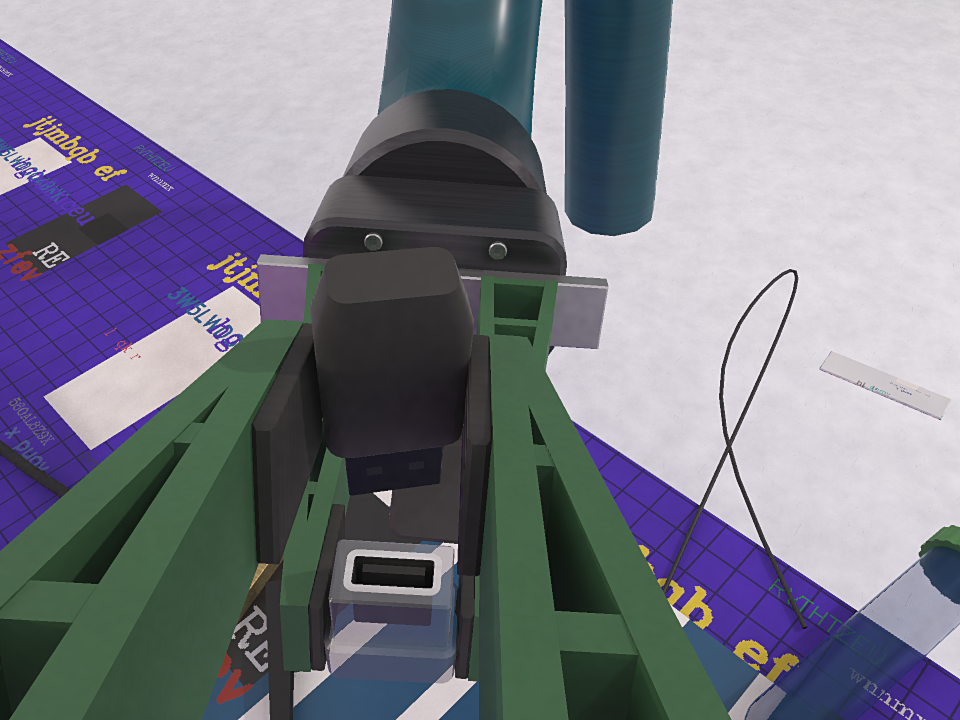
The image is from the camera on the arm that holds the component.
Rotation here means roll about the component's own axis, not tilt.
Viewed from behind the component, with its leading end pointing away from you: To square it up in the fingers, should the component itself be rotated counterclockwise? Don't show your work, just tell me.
No

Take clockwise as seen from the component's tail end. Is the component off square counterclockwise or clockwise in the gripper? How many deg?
13 degrees counterclockwise
